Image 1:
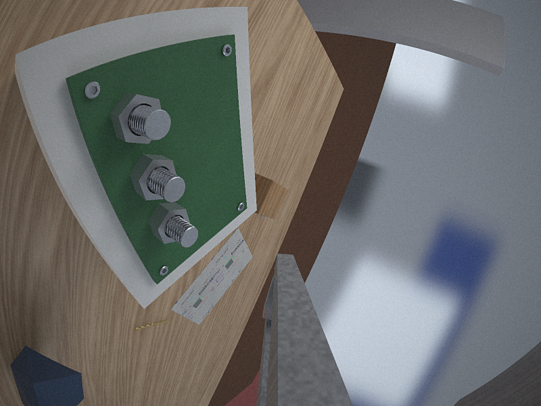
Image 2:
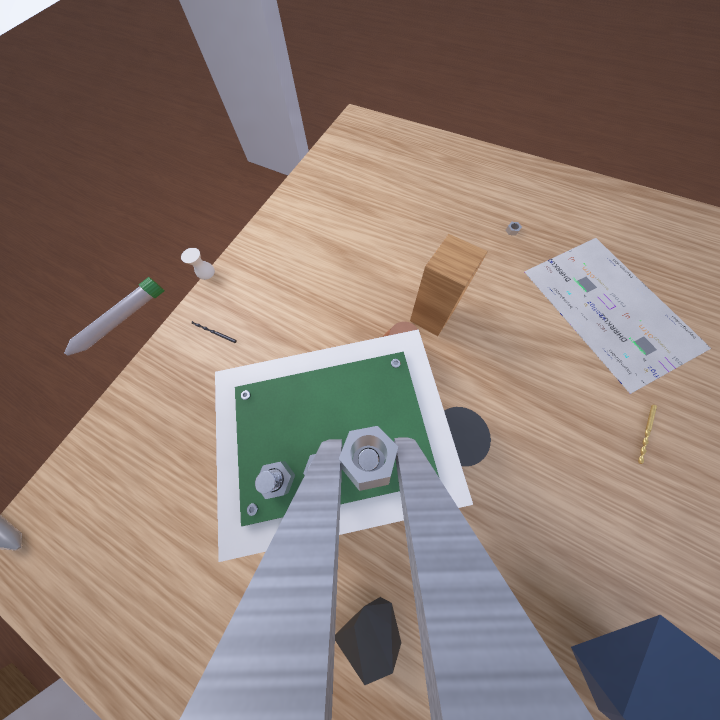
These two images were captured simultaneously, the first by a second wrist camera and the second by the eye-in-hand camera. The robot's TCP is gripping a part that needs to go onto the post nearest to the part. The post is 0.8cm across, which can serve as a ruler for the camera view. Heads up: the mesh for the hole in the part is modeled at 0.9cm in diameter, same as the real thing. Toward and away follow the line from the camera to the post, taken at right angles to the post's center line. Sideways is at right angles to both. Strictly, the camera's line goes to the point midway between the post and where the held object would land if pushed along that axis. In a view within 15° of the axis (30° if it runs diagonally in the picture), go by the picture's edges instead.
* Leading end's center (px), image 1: [269, 292]
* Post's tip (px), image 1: [190, 237]
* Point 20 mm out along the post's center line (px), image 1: [234, 268]
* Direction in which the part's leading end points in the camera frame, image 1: [-0.96, -0.25, 0.16]
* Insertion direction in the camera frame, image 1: [-0.81, -0.38, 0.46]
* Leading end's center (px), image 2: [368, 462]
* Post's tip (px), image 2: [368, 459]
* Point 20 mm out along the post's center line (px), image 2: [367, 461]
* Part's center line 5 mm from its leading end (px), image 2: [368, 455]
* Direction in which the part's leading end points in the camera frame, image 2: [0.02, 0.64, 0.76]
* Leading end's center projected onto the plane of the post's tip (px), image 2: [370, 459]
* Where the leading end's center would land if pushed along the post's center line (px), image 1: [190, 239]

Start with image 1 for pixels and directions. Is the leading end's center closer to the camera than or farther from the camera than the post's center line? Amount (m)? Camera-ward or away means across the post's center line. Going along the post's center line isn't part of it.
Farther, 0.0005 m

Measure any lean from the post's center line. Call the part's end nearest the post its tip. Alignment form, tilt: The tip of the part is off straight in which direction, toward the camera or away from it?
The tip is off straight by 14° toward the camera.
